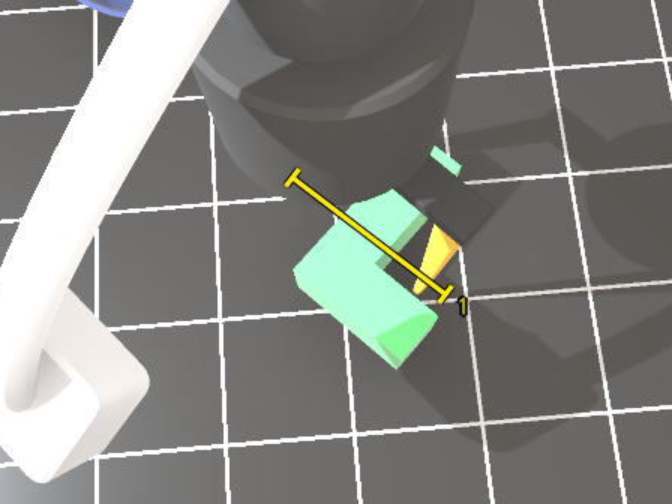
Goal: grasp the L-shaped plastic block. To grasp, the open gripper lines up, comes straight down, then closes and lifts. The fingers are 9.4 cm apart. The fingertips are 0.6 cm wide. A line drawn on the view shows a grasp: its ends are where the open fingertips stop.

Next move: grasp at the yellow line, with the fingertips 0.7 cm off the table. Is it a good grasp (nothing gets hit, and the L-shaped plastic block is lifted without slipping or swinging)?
Yes
